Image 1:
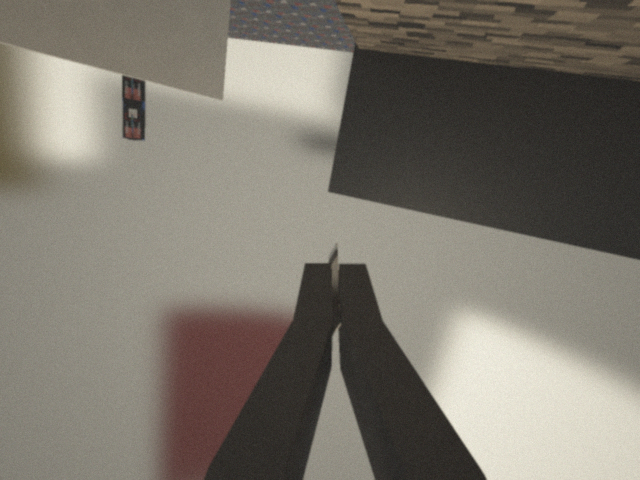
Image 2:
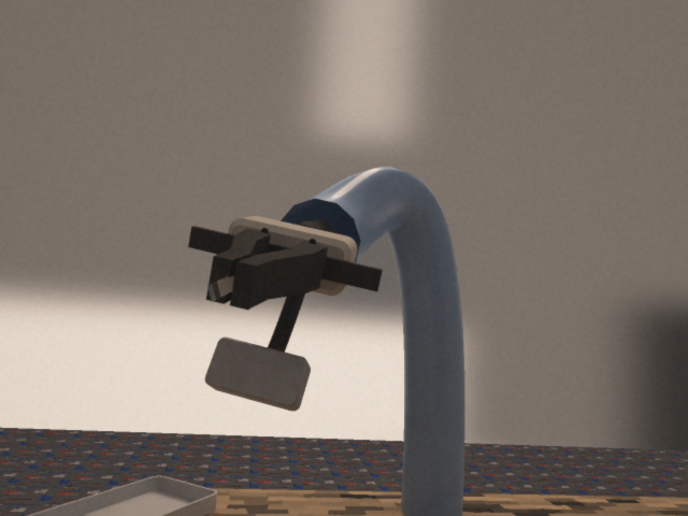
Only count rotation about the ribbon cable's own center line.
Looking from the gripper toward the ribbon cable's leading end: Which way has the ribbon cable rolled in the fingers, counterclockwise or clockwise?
Clockwise

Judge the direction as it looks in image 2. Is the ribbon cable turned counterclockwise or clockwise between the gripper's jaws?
Counterclockwise

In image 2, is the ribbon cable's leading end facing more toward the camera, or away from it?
Toward

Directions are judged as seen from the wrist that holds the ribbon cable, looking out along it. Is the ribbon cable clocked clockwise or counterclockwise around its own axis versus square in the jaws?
Clockwise

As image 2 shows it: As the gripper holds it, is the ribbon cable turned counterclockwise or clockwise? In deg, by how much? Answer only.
25° counterclockwise
